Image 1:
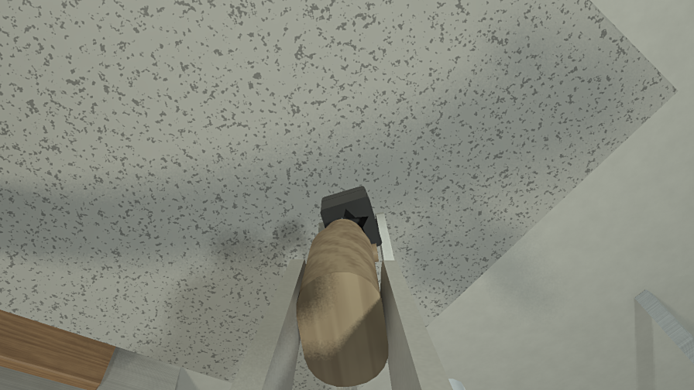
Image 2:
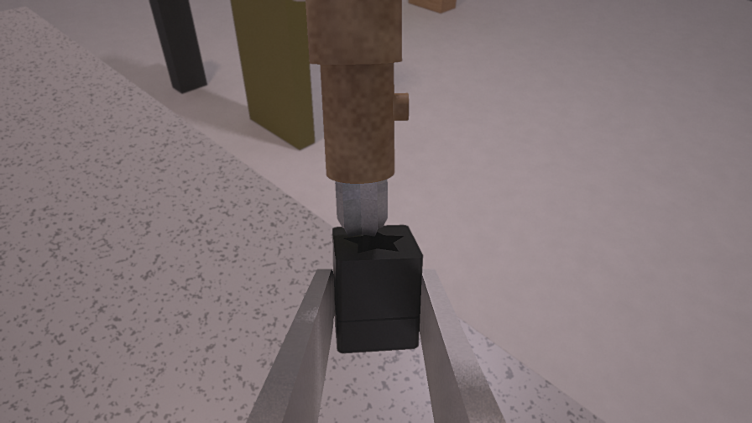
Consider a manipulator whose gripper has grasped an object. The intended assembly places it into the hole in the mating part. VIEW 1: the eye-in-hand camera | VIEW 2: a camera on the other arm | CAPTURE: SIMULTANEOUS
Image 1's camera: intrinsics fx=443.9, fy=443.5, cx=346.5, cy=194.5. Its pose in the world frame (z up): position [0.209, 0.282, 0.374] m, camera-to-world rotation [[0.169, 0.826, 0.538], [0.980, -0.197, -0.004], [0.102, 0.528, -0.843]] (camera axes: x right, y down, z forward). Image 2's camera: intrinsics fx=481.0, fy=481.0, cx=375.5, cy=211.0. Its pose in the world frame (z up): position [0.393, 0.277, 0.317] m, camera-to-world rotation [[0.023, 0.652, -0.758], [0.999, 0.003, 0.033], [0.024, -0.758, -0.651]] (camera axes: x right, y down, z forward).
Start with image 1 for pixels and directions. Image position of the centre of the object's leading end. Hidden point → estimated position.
(344, 231)
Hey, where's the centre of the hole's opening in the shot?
(351, 227)
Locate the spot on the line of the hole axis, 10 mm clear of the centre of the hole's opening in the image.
(352, 235)
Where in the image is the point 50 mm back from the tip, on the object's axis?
(343, 285)
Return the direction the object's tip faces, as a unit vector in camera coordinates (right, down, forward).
[0.00, -0.20, 0.98]
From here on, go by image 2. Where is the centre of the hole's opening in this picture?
(374, 241)
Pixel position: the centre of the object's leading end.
(362, 229)
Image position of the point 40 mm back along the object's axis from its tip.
(356, 49)
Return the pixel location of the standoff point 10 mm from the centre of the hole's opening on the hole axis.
(375, 201)
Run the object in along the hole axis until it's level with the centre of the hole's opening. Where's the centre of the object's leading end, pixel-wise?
(362, 241)
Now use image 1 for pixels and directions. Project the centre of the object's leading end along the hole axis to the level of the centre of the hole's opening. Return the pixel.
(343, 229)
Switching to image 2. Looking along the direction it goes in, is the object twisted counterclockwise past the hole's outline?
No.
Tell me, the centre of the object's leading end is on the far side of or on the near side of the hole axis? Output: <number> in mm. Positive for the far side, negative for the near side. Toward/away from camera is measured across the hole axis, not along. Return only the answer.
-0.2
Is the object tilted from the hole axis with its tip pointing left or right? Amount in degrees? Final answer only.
right, 2°
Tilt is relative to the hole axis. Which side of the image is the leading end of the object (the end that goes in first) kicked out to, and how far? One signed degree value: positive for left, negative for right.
-2°
